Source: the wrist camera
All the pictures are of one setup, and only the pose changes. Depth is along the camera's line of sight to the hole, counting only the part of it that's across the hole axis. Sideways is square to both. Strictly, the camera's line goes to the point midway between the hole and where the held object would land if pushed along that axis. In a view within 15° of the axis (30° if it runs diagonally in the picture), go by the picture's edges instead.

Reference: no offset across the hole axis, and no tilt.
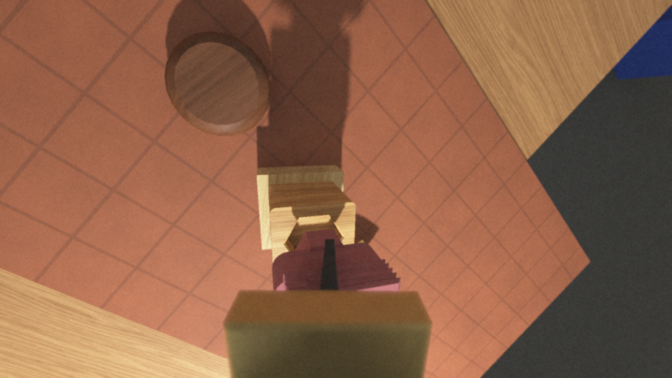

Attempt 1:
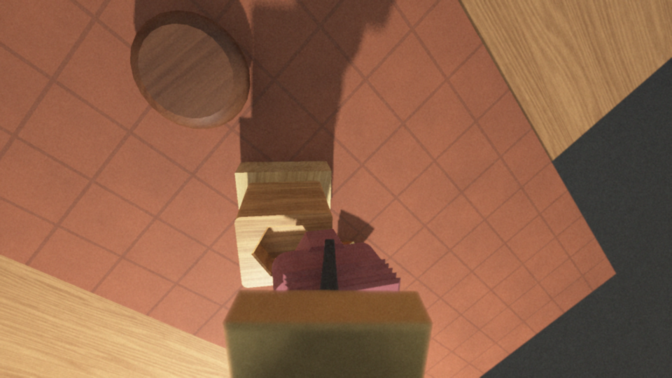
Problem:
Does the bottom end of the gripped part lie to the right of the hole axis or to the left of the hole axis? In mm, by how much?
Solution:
right, 18 mm

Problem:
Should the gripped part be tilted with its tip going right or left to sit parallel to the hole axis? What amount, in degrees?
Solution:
right, 5°

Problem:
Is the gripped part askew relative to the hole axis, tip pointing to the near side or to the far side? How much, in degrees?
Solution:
far side, 5°

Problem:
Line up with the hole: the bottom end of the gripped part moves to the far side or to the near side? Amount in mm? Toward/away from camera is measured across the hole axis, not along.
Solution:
near side, 1 mm

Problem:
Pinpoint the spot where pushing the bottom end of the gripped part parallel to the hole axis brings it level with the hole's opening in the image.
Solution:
[318, 248]

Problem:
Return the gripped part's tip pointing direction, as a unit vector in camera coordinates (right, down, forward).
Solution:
[-0.27, -0.28, 0.92]

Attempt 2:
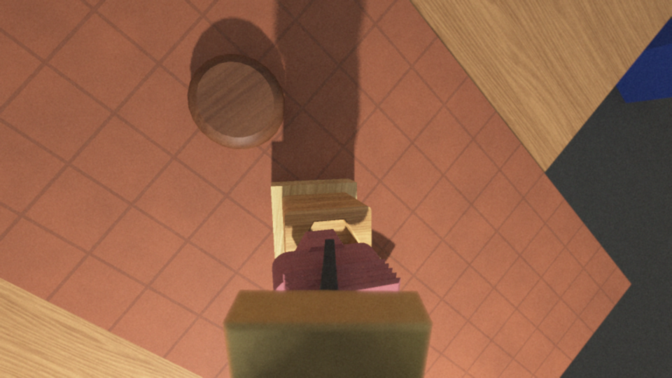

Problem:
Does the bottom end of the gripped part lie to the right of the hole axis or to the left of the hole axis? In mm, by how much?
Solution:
left, 7 mm

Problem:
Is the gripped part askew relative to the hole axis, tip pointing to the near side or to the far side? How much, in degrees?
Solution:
near side, 8°

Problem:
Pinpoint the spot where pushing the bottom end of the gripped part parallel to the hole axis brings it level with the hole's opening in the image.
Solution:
[317, 247]

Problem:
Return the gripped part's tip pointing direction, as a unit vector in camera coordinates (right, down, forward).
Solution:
[-0.27, -0.28, 0.92]

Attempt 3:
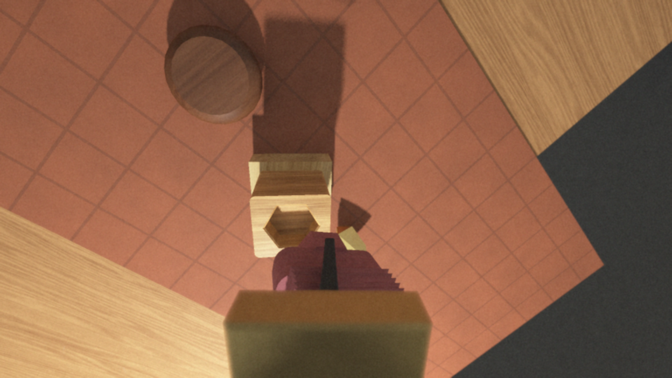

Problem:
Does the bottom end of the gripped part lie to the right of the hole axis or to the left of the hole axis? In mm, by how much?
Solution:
right, 15 mm

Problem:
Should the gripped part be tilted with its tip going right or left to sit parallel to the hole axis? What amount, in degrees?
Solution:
right, 7°

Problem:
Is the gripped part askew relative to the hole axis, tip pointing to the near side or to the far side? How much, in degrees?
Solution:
far side, 5°

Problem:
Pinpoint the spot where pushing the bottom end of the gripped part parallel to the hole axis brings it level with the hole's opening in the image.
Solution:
[314, 224]

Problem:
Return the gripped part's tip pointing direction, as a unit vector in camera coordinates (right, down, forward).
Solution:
[-0.27, -0.28, 0.92]

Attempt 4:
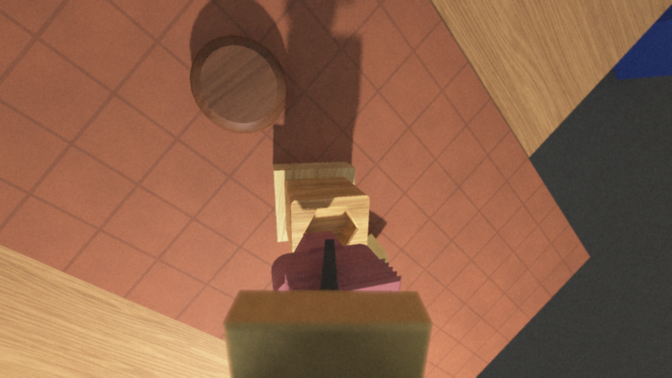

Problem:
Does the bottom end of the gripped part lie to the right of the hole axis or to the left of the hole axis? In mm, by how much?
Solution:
left, 13 mm

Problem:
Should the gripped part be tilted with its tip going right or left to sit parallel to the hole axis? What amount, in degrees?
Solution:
right, 3°

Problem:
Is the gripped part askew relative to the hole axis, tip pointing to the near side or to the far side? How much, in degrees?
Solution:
0°

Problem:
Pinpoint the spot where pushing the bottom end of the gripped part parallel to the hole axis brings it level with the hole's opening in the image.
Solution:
[310, 236]

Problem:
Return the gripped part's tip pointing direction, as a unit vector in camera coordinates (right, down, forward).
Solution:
[-0.31, -0.25, 0.92]

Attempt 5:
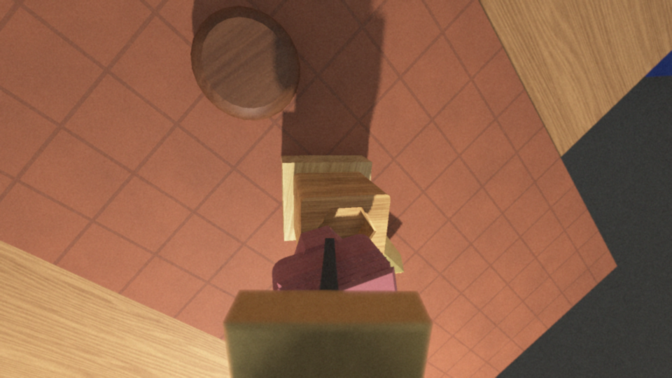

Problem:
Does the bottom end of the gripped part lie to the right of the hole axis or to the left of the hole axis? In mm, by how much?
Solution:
left, 17 mm

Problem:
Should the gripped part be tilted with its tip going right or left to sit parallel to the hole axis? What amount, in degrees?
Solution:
right, 2°

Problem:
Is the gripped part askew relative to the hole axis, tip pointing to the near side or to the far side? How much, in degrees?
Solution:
far side, 1°

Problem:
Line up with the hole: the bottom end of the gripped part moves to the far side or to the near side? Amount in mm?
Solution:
near side, 1 mm

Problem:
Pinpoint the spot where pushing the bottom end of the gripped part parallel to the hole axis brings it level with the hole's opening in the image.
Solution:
[318, 247]

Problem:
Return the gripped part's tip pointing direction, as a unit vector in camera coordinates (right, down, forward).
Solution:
[-0.27, -0.28, 0.92]

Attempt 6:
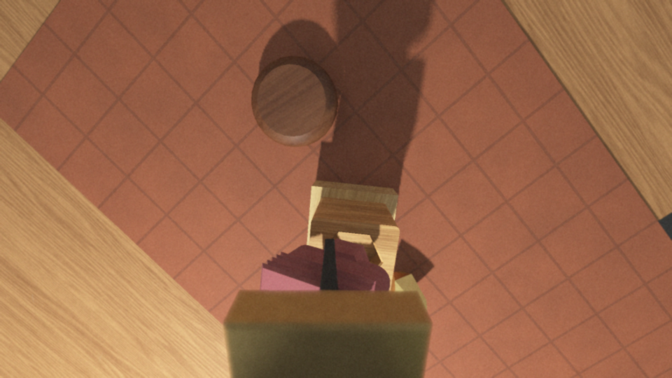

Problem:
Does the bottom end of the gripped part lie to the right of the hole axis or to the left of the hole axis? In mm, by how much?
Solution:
left, 2 mm

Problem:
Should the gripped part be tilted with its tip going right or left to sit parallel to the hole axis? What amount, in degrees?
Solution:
left, 18°

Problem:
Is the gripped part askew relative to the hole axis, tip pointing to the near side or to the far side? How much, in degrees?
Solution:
far side, 6°

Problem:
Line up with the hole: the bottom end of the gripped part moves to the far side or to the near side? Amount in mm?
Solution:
0 mm

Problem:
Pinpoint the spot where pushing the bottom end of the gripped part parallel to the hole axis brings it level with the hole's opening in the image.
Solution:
[347, 258]

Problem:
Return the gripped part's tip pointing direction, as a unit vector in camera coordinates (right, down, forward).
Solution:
[0.36, -0.10, 0.93]

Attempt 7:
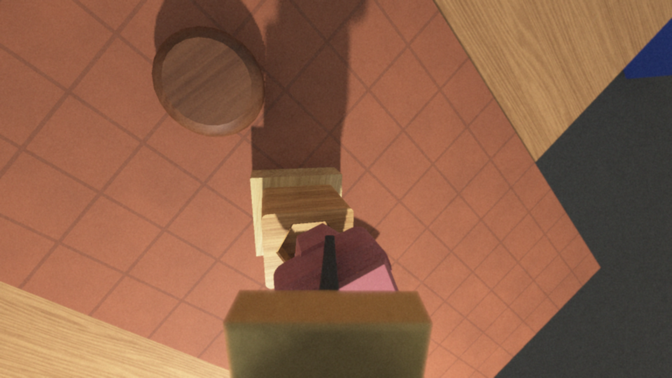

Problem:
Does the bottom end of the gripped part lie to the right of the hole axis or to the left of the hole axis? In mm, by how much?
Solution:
right, 5 mm

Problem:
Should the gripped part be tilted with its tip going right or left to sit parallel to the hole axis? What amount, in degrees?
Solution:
right, 1°

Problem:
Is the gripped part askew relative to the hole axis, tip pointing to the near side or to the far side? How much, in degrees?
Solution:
0°

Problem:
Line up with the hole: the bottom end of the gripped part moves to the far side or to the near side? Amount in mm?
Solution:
far side, 1 mm

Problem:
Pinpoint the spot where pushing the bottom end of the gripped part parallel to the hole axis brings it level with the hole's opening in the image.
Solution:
[318, 244]

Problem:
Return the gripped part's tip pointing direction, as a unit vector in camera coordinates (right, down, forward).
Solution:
[-0.27, -0.28, 0.92]
